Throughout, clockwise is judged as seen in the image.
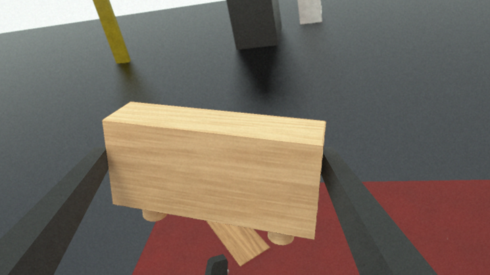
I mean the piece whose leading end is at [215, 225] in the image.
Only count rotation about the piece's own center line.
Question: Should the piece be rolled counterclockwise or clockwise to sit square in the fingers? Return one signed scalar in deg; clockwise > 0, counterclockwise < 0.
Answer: -16
